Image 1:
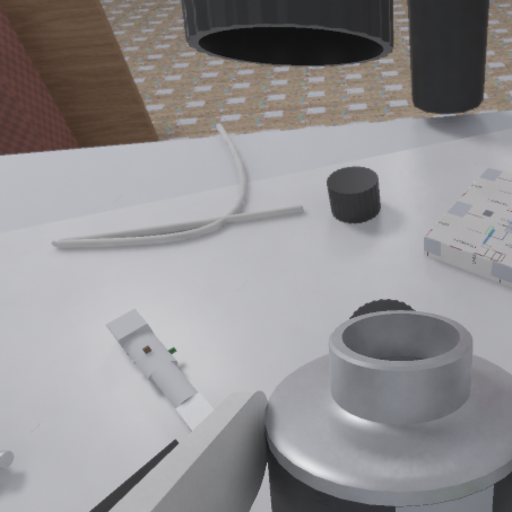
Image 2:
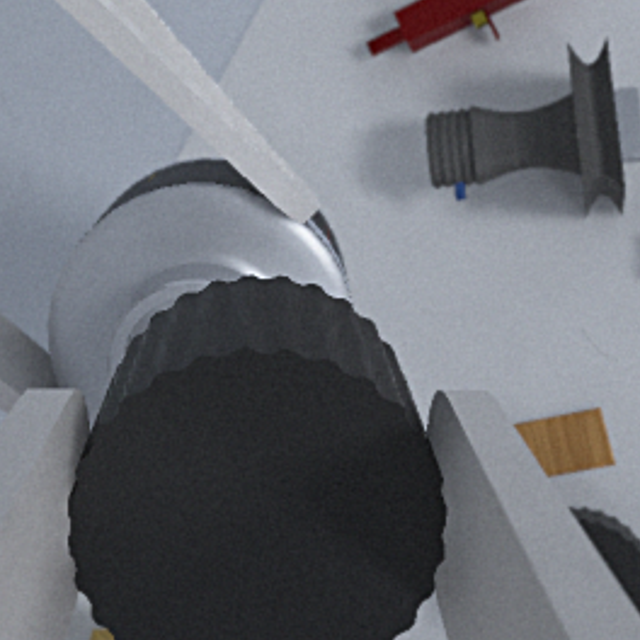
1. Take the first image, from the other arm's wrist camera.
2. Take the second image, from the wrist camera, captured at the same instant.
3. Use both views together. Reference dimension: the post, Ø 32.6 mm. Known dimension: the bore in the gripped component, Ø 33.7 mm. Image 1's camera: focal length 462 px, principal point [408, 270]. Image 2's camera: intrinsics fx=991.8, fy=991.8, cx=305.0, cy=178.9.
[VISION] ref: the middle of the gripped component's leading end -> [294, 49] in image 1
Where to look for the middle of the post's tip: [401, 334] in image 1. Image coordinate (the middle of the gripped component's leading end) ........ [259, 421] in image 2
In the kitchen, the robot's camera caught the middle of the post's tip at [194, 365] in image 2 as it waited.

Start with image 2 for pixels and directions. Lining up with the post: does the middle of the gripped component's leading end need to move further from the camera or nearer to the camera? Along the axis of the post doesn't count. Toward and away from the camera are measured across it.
further

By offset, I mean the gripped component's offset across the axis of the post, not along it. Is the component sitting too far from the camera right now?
No

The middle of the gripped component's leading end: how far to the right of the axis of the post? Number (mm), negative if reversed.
11

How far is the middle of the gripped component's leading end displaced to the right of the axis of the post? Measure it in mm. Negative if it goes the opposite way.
11
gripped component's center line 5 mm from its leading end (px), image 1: [293, 20]
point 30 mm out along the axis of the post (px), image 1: [401, 202]
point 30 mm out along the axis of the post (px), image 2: [176, 435]
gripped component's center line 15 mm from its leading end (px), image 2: [259, 478]
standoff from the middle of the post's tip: 59 mm
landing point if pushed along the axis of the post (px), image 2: [269, 286]
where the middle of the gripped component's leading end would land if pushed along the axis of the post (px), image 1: [309, 335]

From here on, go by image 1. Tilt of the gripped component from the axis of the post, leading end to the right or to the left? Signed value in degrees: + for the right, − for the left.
1
